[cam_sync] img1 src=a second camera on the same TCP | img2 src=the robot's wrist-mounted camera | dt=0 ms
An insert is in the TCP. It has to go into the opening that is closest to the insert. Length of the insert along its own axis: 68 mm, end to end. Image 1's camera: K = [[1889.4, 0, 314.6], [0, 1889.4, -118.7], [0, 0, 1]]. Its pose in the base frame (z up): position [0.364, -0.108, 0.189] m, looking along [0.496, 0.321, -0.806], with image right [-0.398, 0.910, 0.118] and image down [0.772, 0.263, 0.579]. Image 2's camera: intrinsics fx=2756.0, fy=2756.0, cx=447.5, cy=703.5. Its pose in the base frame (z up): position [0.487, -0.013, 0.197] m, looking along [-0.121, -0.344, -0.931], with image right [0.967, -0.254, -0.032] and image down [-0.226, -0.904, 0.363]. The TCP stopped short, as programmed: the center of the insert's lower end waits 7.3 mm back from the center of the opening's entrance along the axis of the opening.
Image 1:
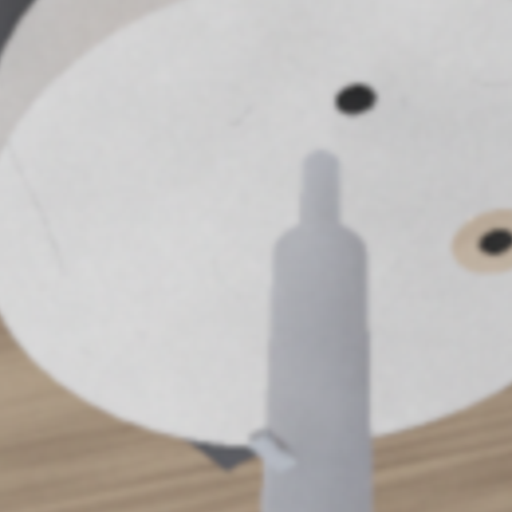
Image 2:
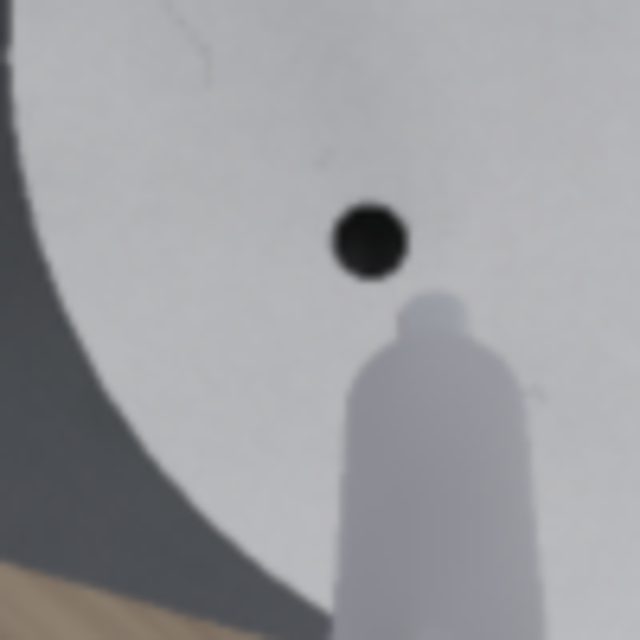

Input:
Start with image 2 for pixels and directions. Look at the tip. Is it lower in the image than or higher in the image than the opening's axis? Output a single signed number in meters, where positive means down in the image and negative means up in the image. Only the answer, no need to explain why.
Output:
0.003
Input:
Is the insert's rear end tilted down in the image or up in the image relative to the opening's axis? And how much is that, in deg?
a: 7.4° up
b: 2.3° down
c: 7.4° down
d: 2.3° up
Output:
c
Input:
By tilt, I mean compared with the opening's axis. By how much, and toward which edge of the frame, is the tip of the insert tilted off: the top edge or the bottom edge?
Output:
7.4° toward the top edge
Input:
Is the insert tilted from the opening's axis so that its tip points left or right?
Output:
Left
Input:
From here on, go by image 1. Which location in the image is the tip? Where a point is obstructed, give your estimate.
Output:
(320, 164)
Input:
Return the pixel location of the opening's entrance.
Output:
(355, 99)
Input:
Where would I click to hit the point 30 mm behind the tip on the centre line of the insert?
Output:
(318, 410)
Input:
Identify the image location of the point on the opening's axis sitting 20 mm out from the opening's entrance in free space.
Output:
(385, 249)
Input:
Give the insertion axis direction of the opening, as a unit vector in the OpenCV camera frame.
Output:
[-0.12, -0.58, 0.81]
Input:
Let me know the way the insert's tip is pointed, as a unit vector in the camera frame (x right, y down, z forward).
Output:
[0.01, -0.54, 0.84]
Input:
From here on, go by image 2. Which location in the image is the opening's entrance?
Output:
(370, 242)
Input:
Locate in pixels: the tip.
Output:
(434, 323)
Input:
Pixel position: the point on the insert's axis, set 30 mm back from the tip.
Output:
(438, 585)
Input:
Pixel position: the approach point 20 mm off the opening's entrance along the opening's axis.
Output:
(345, 331)
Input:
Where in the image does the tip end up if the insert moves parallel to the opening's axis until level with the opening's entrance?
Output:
(439, 291)
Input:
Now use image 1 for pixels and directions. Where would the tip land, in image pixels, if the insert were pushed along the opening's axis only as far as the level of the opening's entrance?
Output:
(311, 112)
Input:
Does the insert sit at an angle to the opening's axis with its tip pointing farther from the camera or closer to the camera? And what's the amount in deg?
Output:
Farther, 3.7°
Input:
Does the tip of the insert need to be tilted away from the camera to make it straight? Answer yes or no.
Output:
no
